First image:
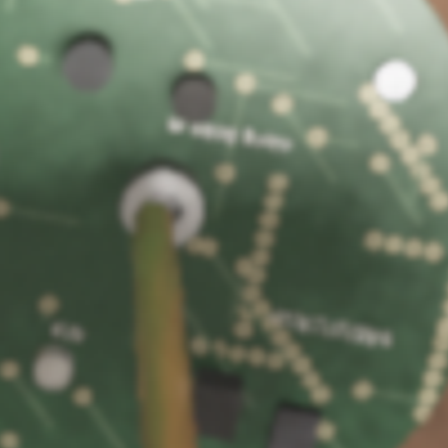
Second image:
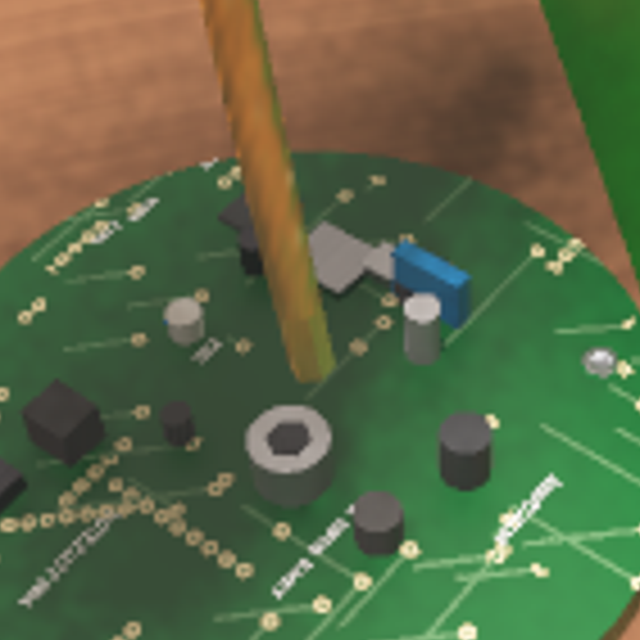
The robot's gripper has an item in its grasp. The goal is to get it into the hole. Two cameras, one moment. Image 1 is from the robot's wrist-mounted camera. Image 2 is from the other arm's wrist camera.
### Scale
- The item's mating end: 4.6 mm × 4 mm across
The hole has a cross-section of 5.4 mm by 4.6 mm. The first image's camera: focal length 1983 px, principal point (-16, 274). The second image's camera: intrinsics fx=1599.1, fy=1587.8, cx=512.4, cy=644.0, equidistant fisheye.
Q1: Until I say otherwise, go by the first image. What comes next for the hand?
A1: Tilt the item's back end 2° left and 4° towards the camera, pivoting on its tip. Turn it 5° clockwise, as seen from its back end. Move the item 1.2 mm right and 3.4 mm away from the camera. Then push it straight in.

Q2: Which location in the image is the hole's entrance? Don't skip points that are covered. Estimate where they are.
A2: (162, 210)

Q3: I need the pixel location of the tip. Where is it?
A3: (152, 216)

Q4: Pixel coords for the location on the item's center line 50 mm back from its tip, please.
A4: (168, 438)

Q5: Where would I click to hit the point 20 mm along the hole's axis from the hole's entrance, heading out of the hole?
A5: (161, 269)

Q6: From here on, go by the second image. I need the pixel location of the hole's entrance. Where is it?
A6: (288, 438)

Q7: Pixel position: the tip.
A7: (313, 368)

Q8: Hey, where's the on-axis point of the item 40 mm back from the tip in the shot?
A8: (243, 68)

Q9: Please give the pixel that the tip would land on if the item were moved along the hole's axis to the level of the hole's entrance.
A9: (321, 441)

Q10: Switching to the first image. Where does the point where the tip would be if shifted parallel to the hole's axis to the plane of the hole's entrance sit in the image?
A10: (152, 182)

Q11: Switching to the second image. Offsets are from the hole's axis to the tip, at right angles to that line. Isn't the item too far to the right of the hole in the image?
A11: Yes

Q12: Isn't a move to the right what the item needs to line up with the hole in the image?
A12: No

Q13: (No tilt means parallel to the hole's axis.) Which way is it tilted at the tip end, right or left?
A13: right
